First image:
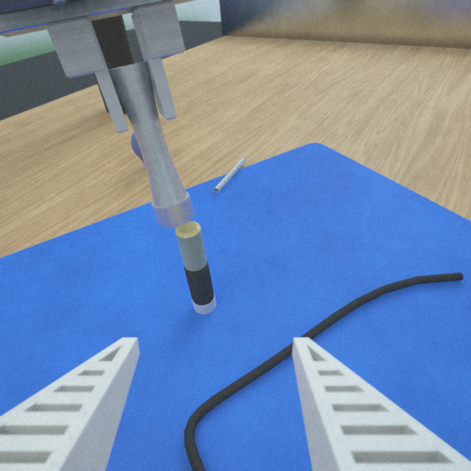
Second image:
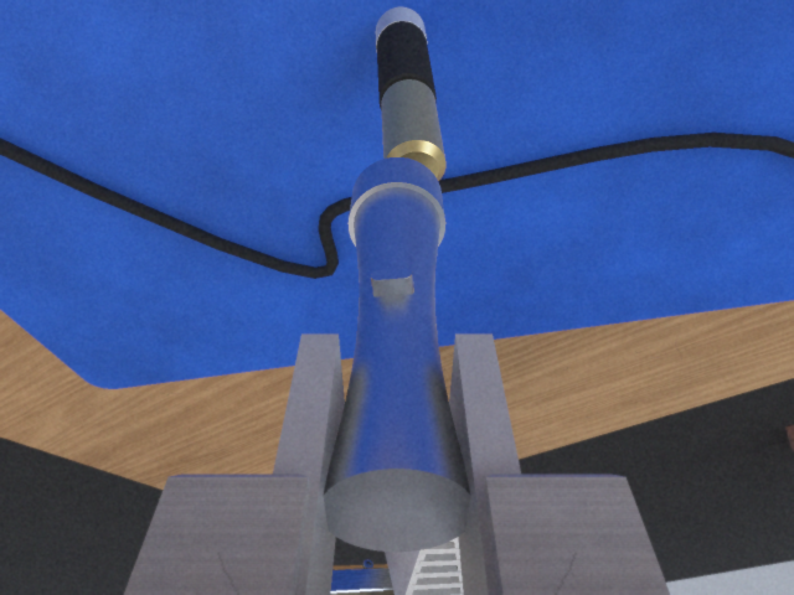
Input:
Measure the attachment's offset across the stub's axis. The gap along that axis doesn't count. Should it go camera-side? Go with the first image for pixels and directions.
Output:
No.
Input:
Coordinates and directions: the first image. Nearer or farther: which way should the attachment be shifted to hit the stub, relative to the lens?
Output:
Farther
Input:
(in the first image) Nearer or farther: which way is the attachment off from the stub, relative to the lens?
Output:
Nearer
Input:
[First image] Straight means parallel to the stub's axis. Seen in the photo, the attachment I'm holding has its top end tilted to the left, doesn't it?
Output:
Yes
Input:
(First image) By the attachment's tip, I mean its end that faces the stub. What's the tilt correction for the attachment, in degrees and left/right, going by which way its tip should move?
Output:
4° left
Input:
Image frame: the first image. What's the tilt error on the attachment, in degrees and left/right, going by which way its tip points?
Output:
4° right
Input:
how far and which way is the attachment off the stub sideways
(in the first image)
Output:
5.1 mm left
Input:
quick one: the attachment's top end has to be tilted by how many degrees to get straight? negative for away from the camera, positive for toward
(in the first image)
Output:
+11°
